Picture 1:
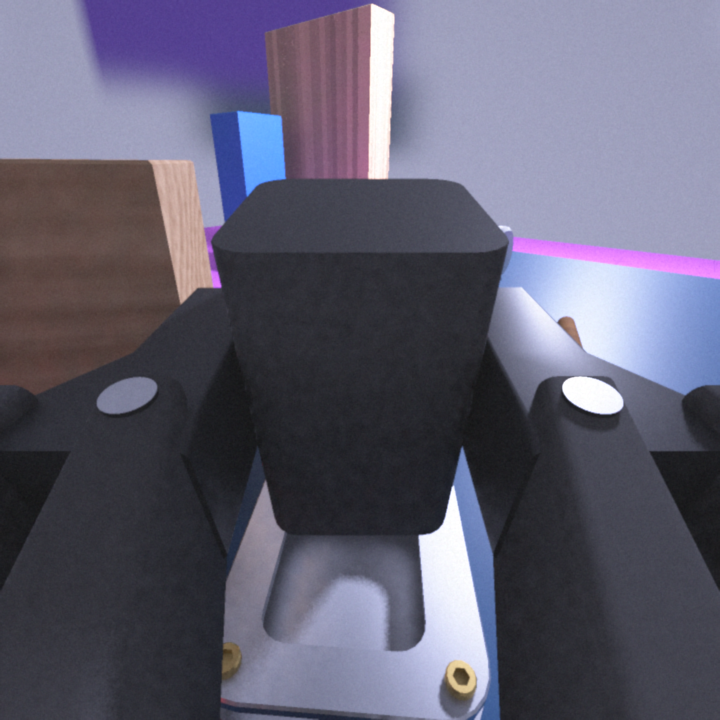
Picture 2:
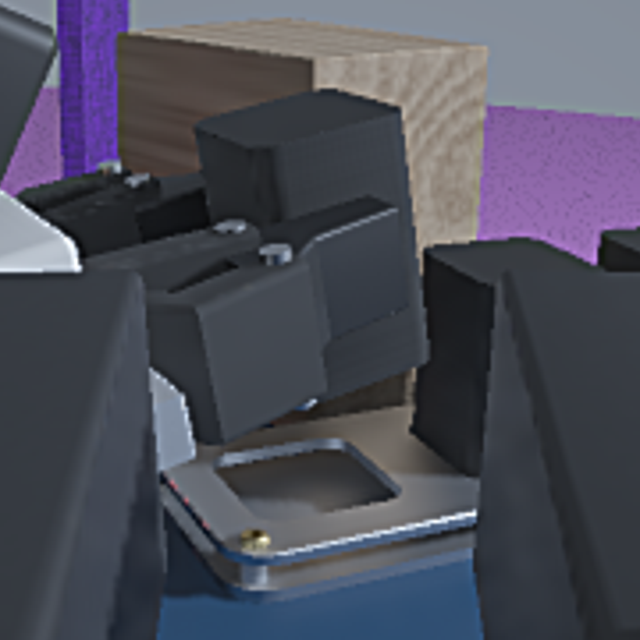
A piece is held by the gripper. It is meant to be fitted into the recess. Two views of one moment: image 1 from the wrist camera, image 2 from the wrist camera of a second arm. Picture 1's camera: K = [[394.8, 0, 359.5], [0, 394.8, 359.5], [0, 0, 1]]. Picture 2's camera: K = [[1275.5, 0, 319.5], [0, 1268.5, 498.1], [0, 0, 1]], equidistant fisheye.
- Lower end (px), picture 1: (360, 462)
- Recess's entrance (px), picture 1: (348, 567)
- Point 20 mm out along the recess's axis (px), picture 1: (347, 494)
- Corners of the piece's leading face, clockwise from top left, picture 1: (293, 409), (426, 409), (450, 535), (269, 535)
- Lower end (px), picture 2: (330, 358)
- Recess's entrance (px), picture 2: (304, 477)
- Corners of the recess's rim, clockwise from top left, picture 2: (203, 458), (341, 434), (412, 496), (262, 526)
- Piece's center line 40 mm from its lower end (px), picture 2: (299, 149)
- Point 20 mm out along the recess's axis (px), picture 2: (306, 379)
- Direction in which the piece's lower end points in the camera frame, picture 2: [0.13, 0.84, 0.52]
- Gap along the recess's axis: 24.3 mm
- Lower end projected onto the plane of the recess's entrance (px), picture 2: (327, 477)
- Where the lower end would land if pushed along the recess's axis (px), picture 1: (358, 551)
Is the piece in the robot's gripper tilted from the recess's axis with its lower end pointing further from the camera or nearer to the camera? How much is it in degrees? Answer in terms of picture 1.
Further, 10°
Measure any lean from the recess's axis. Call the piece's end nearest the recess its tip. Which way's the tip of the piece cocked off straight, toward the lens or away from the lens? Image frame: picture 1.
Away
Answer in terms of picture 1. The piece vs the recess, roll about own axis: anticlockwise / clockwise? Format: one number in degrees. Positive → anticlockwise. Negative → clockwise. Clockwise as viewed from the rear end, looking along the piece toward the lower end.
4
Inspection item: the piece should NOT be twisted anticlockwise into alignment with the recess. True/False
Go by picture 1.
True
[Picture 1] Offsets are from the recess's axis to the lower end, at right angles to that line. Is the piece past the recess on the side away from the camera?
Yes
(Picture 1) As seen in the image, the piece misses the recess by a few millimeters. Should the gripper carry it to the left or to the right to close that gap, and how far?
To the left, 2.2 mm
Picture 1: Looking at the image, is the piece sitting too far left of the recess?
No
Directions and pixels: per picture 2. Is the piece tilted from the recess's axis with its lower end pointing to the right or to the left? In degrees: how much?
Right, 9°
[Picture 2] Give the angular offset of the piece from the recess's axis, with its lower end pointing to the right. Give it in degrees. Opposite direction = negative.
9
